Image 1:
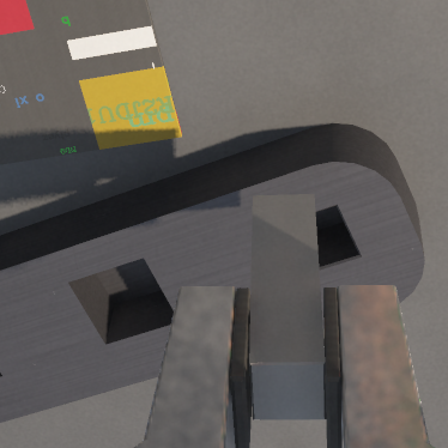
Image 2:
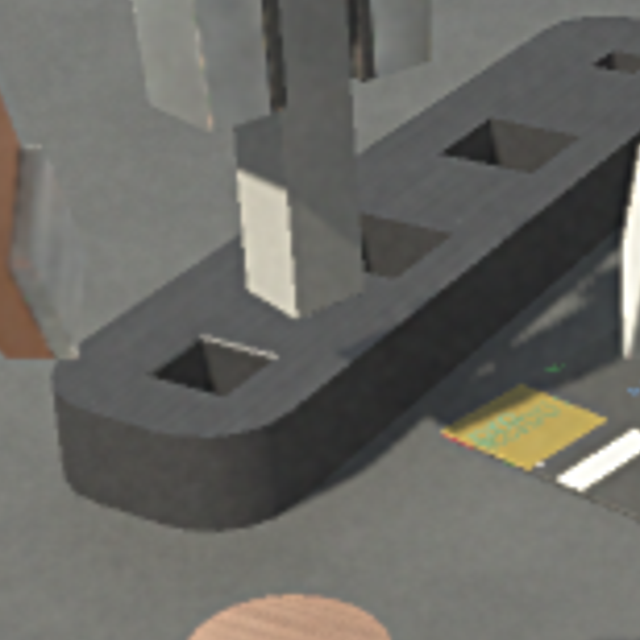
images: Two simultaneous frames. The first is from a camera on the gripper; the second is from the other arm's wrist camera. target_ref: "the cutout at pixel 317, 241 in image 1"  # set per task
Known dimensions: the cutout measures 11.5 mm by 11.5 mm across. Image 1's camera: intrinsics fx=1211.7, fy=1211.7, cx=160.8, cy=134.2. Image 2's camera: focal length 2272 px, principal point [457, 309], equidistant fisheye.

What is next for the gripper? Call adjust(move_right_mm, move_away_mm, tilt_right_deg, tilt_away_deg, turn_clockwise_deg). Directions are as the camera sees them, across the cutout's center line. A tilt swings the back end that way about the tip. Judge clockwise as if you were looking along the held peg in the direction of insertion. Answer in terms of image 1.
adjust(5.9, 14.0, -2, 1, -21)
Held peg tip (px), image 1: [284, 219]
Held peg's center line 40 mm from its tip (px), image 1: [287, 377]
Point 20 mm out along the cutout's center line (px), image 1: [318, 309]
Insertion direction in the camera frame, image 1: [0.11, -0.50, 0.86]
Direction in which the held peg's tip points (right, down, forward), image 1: [0.08, -0.48, 0.87]
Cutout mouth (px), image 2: [212, 365]
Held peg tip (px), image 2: [306, 292]
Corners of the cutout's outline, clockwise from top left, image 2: [149, 374], [201, 336], [275, 356], [223, 395]
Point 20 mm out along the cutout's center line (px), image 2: [201, 224]
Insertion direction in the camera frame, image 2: [0.02, 0.89, 0.46]
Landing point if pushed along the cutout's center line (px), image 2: [311, 392]
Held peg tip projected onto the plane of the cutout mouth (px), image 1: [286, 175]
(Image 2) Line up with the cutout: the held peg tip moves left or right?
Left
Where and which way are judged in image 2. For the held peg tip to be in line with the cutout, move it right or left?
Left
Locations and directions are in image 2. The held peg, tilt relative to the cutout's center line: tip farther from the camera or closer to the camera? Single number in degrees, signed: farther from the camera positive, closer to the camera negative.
2
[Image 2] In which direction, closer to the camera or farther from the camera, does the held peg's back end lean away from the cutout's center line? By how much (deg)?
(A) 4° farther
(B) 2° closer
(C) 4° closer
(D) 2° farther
B
